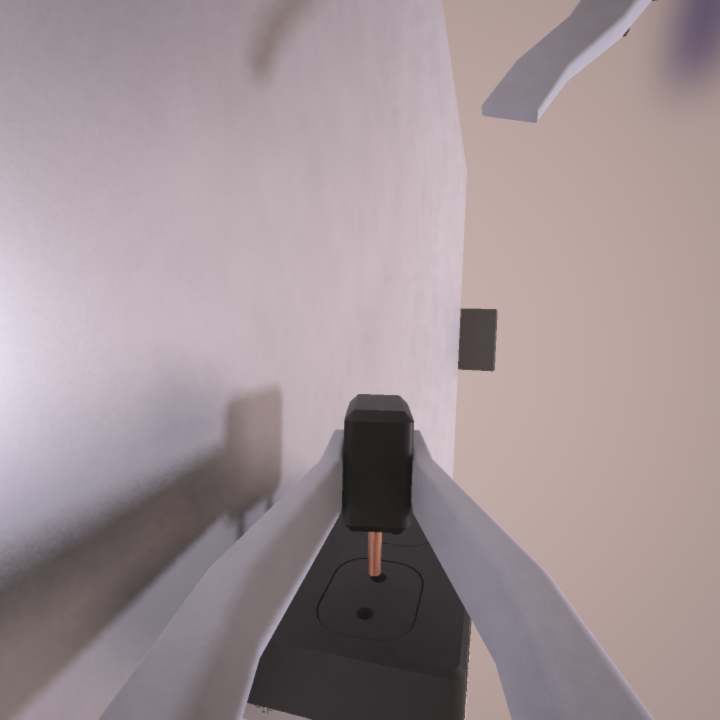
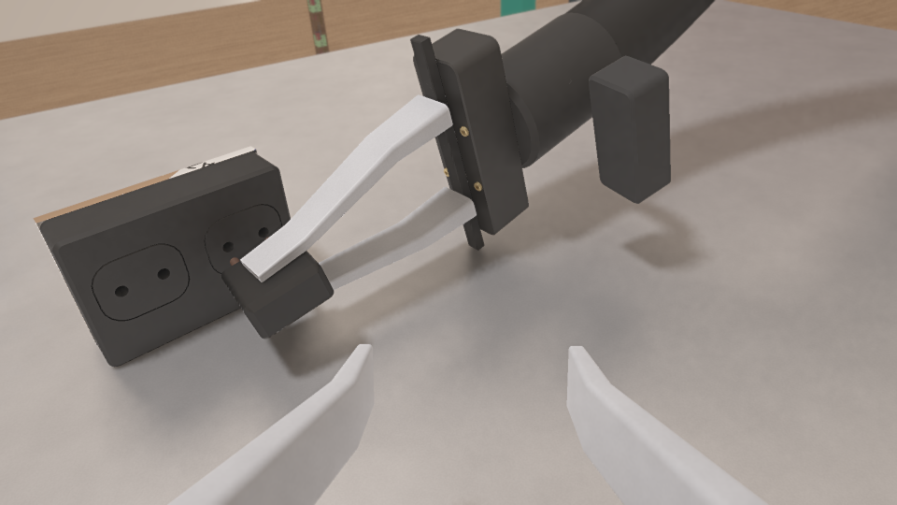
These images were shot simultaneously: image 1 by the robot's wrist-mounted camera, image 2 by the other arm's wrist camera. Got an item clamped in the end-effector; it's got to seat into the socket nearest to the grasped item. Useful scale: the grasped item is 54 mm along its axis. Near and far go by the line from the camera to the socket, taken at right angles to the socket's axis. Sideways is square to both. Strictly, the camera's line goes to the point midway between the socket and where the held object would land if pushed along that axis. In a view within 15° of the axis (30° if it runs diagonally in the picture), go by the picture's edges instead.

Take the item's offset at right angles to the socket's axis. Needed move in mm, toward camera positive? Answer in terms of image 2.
-1.2 mm
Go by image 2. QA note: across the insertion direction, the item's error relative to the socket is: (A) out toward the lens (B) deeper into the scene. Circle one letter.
A
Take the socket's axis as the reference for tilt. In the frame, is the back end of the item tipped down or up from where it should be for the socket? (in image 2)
down
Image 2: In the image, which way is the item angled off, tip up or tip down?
Tip up
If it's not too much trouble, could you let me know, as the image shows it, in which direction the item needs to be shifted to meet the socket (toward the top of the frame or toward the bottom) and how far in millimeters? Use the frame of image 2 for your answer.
Toward the top of the frame, 2.3 mm
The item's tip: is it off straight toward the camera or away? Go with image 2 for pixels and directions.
Away, by 3°.
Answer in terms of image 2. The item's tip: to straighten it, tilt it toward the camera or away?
Toward, by 3°.
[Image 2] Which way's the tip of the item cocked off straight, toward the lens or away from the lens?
Away
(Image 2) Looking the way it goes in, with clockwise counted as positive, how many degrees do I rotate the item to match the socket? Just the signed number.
+13
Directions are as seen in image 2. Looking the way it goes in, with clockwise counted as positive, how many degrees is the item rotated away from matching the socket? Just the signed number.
-13
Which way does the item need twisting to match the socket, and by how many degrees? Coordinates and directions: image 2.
Clockwise, 13°
